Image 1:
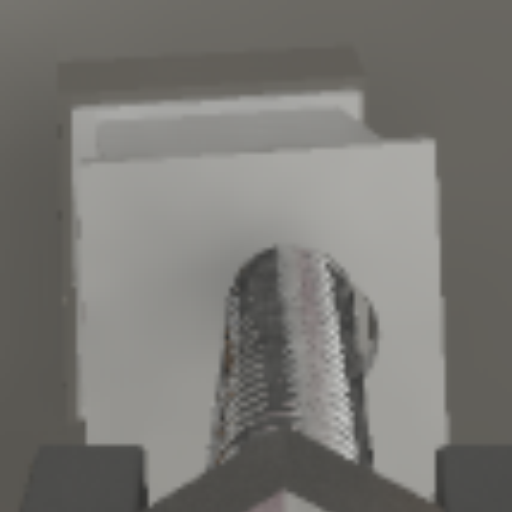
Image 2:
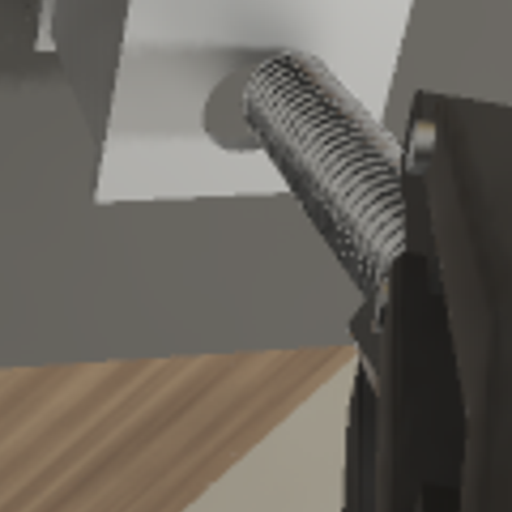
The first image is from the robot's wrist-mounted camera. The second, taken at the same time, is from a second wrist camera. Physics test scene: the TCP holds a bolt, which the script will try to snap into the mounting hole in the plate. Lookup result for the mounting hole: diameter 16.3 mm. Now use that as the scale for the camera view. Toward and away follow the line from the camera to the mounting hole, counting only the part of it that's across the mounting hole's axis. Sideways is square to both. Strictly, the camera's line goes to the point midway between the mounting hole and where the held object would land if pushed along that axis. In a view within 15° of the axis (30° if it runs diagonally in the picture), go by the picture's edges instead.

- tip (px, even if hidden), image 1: (290, 305)
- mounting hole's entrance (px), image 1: (315, 338)
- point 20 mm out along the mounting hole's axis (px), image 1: (346, 390)
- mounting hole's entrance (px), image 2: (252, 108)
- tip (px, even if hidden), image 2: (288, 96)
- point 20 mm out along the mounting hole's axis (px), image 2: (296, 182)
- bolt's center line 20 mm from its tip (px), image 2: (330, 149)
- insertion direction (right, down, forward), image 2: [-0.39, -0.44, 0.81]
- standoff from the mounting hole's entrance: 1.9 mm
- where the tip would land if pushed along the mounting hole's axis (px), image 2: (284, 90)
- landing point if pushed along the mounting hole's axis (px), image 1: (287, 301)
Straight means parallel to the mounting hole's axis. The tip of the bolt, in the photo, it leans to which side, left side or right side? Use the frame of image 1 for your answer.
right
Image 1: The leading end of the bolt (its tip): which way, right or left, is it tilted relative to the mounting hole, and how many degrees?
Right, 10°
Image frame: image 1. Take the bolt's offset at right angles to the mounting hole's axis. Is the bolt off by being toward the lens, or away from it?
Toward the lens, 5.8 mm.
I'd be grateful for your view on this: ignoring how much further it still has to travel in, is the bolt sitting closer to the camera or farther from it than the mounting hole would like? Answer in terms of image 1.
closer
